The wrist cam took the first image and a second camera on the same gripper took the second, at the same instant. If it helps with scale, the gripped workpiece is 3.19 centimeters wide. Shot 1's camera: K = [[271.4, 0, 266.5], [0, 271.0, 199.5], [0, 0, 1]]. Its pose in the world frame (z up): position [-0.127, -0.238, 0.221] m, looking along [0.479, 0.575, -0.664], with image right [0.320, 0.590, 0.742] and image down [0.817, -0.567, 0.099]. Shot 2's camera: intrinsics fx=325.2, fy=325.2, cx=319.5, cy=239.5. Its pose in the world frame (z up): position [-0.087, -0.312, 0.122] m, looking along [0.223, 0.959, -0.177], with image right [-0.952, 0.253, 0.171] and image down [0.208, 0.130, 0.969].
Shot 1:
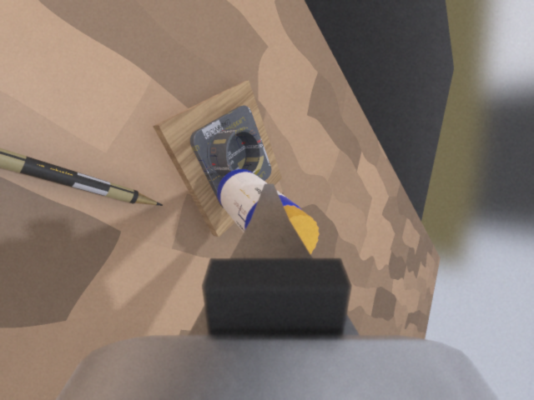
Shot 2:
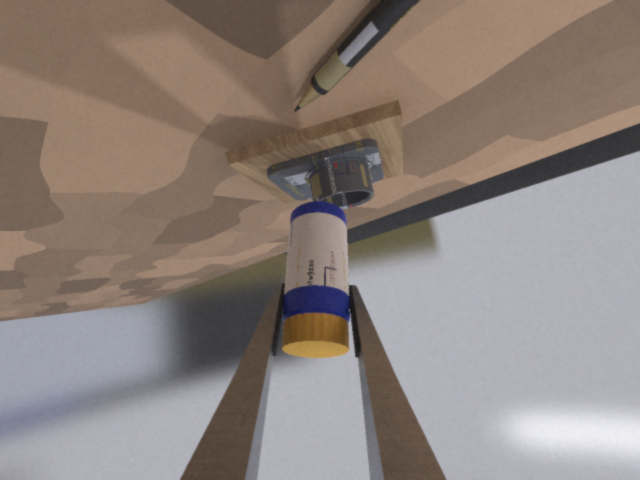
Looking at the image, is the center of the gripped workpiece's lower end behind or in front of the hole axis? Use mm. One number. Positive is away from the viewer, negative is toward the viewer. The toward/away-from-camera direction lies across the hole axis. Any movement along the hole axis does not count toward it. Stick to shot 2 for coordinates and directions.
-29.2
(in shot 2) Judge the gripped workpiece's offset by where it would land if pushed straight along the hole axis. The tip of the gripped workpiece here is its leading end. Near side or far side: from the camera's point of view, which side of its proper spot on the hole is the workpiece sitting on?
Near side
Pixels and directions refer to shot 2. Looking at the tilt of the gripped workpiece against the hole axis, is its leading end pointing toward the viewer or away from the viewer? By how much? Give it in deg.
23° away
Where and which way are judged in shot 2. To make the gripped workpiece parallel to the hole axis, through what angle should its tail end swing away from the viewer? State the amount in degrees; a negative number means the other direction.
23
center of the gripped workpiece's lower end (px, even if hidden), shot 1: (237, 189)
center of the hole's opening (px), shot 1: (246, 153)
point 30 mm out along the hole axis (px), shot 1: (274, 153)
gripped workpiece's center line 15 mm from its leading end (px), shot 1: (246, 197)
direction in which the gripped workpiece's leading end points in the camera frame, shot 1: [-0.45, -0.38, 0.81]
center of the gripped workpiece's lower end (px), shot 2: (318, 216)
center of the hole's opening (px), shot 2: (344, 201)
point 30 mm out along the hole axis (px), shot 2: (352, 245)
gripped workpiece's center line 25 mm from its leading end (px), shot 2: (317, 254)
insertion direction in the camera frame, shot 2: [-0.17, -0.97, 0.18]
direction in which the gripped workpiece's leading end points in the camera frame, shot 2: [0.01, -0.84, 0.54]
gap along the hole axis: 14.3 mm
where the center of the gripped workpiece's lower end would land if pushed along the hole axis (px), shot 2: (314, 193)
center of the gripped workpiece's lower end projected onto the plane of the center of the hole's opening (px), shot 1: (225, 188)
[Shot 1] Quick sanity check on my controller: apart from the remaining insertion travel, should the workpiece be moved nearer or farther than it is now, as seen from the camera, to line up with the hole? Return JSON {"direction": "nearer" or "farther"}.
{"direction": "farther"}
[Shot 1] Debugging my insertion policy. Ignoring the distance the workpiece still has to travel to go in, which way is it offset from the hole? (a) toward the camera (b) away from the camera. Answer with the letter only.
a
